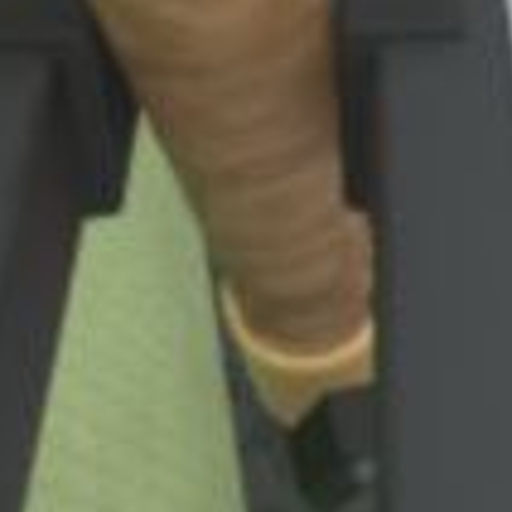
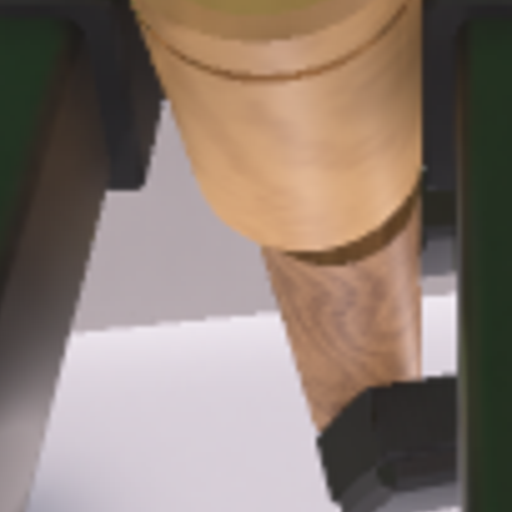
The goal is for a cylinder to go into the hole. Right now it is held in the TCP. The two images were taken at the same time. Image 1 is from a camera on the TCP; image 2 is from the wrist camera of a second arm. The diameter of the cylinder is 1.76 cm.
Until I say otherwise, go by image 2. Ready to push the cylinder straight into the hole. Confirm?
No. Shift the cylinder 1.7 mm to the left. Then push it straight in.
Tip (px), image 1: (300, 272)
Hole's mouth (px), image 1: (306, 285)
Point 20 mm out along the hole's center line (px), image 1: (295, 234)
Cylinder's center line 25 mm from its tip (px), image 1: (278, 199)
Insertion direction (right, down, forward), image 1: [0.01, 0.47, 0.88]
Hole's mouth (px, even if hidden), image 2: (308, 140)
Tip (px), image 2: (332, 181)
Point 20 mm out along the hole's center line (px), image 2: (322, 219)
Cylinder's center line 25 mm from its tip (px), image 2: (344, 261)
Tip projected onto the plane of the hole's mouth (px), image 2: (325, 135)
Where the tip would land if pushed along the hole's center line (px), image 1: (306, 298)

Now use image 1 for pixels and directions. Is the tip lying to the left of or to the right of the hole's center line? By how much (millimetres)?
0.4 mm left

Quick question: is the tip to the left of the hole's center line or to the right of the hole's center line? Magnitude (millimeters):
0.4 mm left
